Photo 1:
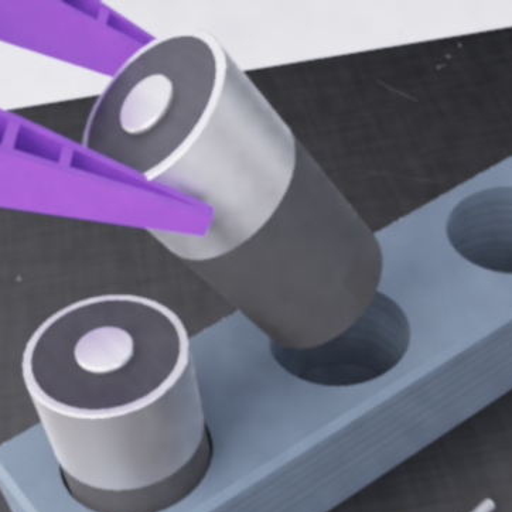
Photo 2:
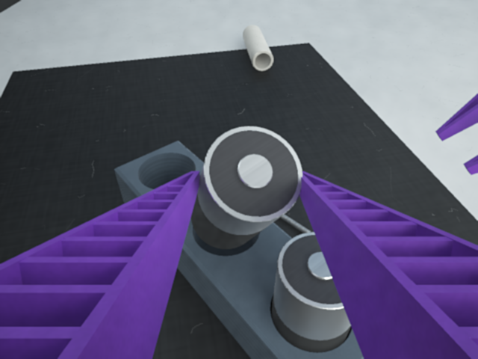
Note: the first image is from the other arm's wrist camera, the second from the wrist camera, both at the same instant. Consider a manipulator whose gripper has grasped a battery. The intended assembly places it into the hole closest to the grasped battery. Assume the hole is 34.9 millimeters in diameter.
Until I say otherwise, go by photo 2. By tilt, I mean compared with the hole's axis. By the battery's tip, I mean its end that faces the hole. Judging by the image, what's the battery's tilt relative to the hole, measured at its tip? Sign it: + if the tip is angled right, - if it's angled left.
-10°

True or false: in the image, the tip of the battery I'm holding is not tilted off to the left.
False

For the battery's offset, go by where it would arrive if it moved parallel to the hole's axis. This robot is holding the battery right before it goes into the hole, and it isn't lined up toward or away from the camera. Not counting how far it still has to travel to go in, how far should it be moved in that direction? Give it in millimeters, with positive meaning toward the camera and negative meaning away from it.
-4.4 mm

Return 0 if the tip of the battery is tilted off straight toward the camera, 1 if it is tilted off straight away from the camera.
1

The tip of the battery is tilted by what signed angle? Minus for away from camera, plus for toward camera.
-29°

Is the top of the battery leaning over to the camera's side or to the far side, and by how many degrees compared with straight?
To the camera's side, 29 degrees.
